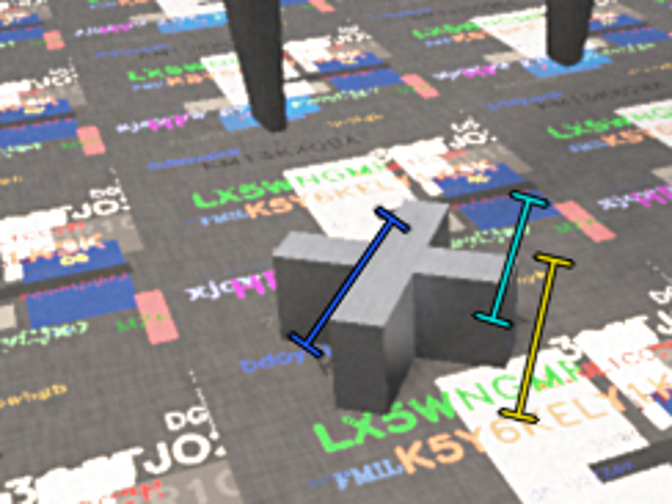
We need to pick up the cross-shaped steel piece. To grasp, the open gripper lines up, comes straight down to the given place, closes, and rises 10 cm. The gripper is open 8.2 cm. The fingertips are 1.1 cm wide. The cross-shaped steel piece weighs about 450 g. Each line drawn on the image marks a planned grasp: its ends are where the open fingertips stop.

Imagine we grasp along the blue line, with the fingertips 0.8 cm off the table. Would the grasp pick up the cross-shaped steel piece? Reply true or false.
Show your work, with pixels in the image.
Open fingertips: (305, 345) and (392, 219)
Way in: clear.
The fingers overlap it by 2.2 cm from their tips.
Width at the pads: 1.9 cm
Once gripped, the pads press on it head-on.
Weight: about 450 g
Center of mass: (396, 299), 2.1 cm horizontally from the middle of where it's gripped
The pads can hold that.
Answer: true
